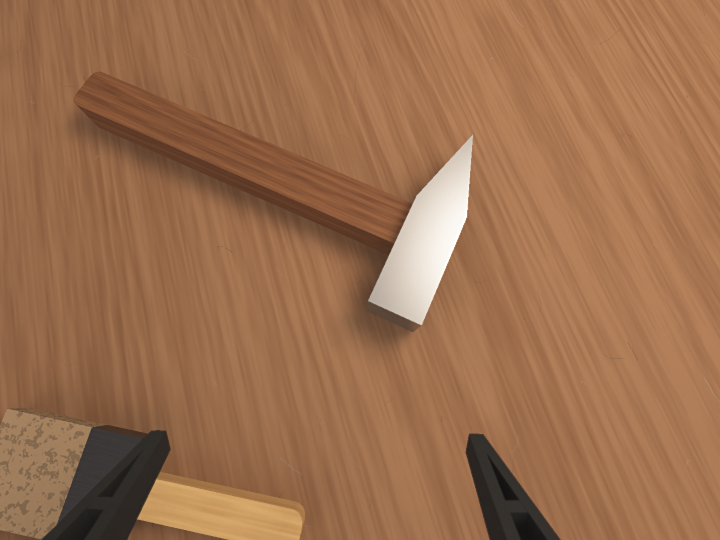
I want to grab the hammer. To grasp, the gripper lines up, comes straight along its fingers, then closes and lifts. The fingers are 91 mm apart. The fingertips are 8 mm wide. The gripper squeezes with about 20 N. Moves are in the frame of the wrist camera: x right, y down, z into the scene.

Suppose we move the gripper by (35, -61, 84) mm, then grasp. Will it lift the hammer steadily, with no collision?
No.

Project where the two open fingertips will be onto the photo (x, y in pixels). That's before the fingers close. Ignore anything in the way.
(315, 252) and (490, 255)

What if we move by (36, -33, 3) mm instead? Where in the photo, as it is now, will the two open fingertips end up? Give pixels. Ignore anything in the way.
(290, 328) and (580, 332)

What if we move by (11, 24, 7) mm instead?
(212, 505) and (494, 507)

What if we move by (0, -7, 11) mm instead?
(183, 405) and (457, 409)

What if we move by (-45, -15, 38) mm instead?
(102, 362) and (330, 365)
